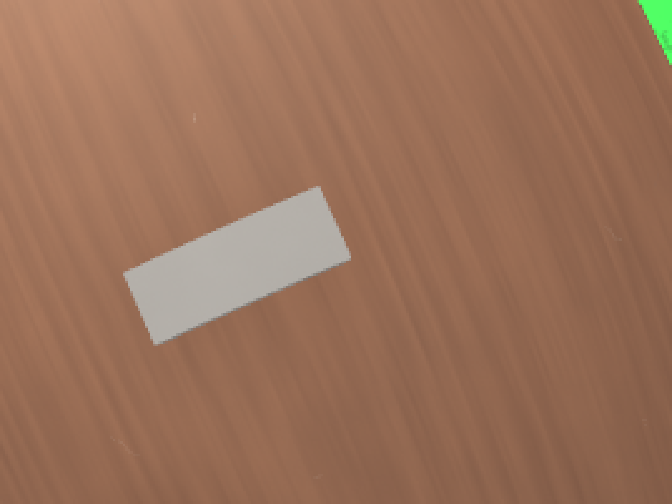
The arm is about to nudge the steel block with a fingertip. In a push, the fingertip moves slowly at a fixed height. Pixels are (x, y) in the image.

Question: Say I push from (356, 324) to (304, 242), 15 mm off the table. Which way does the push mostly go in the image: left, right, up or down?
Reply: up

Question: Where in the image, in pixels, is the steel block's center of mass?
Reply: (238, 266)

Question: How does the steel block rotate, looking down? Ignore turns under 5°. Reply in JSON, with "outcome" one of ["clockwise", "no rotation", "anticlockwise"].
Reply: {"outcome": "anticlockwise"}
